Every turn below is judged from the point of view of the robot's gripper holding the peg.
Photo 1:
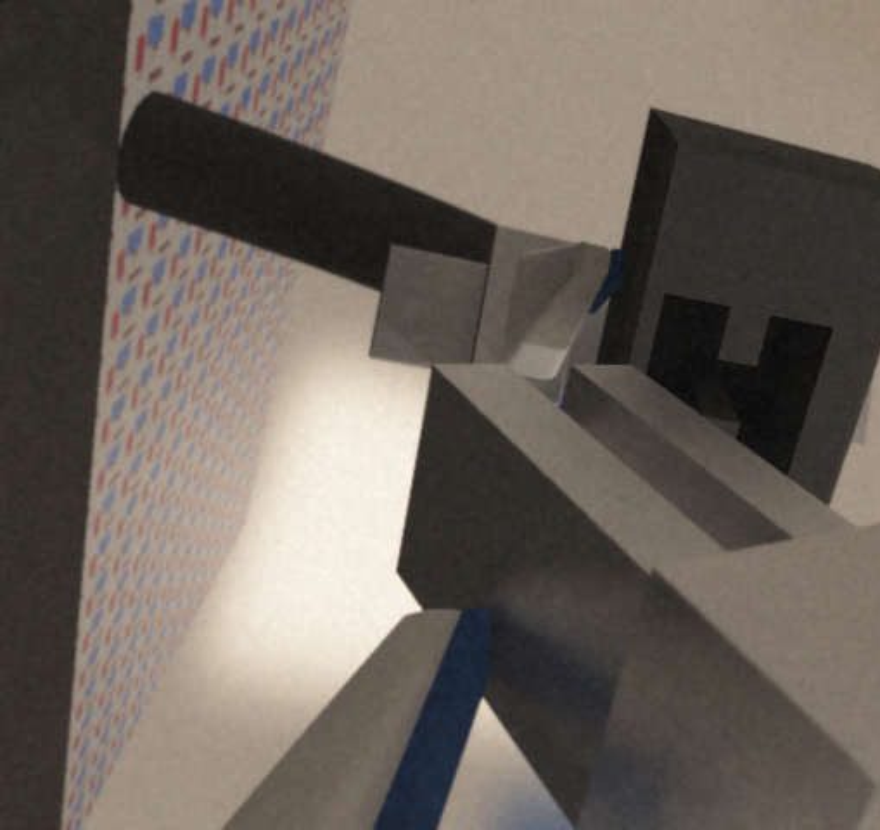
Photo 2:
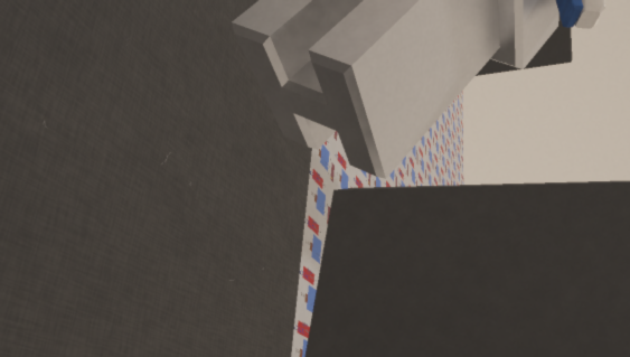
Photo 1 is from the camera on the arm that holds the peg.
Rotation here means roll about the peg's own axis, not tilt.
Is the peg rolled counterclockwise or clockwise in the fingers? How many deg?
22° clockwise
